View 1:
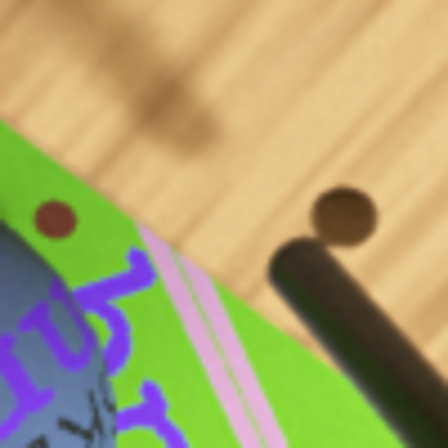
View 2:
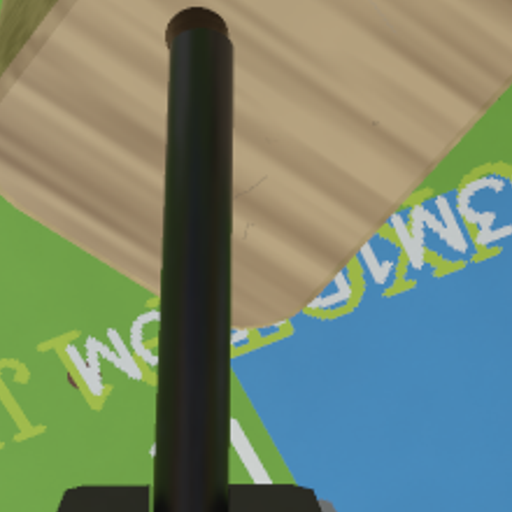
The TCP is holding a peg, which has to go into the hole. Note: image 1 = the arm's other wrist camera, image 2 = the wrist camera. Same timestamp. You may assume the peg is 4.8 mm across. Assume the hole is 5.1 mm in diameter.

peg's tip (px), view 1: (297, 265)
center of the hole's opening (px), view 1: (344, 218)
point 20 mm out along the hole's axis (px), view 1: (348, 343)
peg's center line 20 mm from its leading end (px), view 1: (420, 406)
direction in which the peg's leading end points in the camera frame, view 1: [-0.48, -0.47, 0.74]
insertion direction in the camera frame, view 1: [-0.11, -0.46, 0.88]
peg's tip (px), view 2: (201, 47)
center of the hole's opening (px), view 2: (197, 36)
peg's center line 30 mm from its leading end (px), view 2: (193, 389)
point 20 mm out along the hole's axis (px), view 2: (196, 154)
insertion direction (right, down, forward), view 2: [0.00, -0.55, 0.84]
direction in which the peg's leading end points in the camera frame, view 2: [0.02, -0.82, 0.57]
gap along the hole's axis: 9.5 mm
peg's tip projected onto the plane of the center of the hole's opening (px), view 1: (297, 210)

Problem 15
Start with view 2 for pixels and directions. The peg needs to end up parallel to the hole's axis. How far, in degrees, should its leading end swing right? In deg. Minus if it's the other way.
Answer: -1

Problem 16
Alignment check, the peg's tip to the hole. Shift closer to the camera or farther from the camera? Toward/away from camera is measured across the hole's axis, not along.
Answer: farther

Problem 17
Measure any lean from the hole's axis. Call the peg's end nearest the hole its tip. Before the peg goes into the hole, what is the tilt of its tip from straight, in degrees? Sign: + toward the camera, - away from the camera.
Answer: +22°

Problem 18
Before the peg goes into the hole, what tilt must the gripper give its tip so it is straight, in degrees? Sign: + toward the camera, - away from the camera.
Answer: -22°

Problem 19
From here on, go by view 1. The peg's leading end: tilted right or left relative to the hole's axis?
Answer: left

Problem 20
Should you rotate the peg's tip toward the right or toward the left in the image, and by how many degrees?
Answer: Toward the right, 22°
